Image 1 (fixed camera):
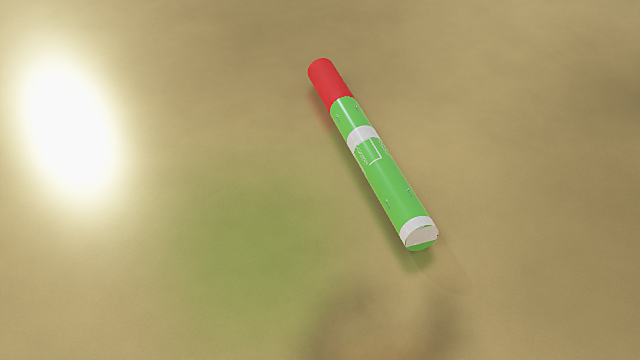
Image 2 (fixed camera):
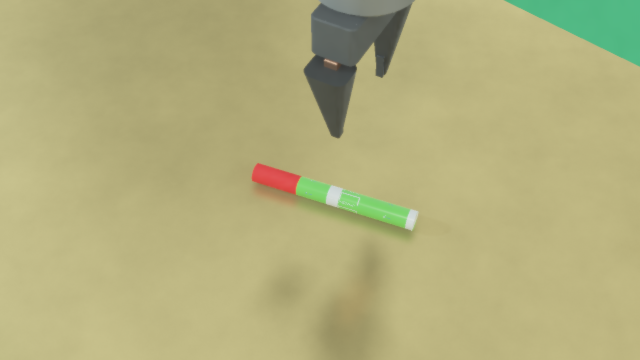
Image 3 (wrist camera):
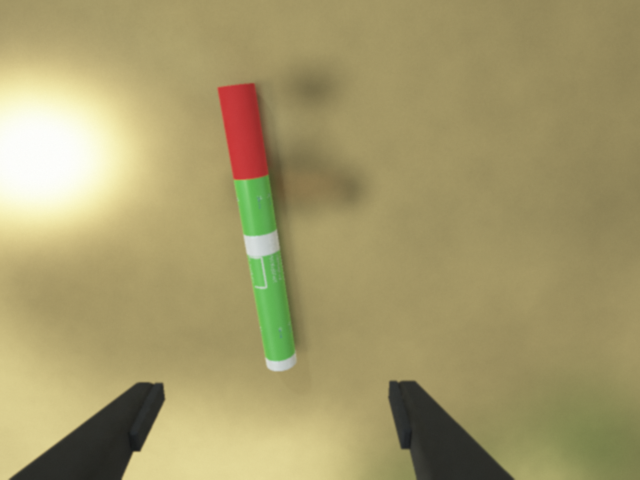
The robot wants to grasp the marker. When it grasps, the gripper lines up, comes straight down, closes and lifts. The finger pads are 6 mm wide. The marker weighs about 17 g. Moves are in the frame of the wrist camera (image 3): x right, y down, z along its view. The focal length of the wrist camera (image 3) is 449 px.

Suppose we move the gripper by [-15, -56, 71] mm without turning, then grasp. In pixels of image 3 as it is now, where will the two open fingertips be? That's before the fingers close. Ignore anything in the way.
[185, 208] and [328, 208]

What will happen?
The fingers miss it, and close on air.
